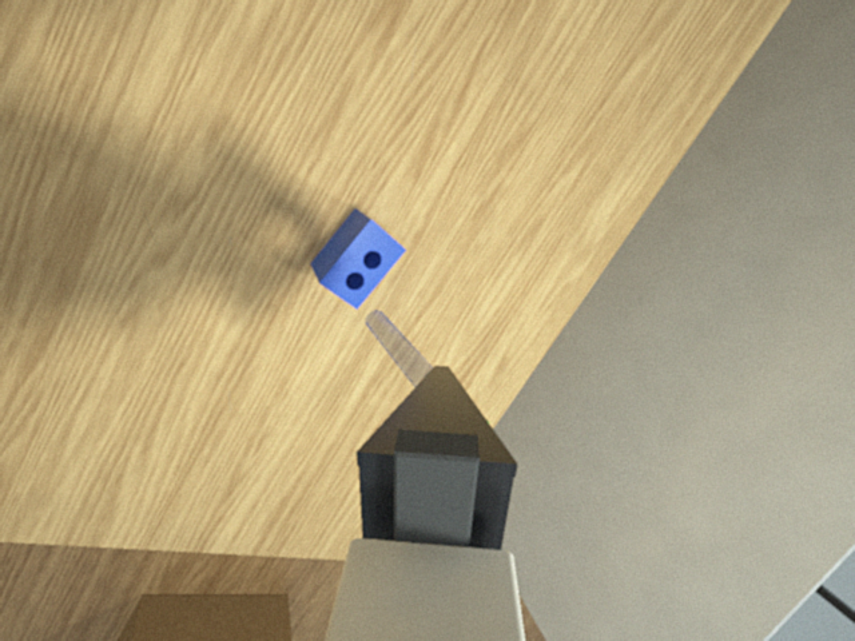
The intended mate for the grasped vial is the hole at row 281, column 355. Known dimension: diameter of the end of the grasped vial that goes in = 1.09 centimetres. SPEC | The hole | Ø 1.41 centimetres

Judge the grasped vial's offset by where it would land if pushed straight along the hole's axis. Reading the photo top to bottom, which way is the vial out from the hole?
Toward the top
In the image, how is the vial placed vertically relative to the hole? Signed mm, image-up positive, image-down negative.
+10.7 mm
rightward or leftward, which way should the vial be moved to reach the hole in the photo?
rightward
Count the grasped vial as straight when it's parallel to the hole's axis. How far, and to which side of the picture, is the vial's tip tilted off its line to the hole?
3° to the left
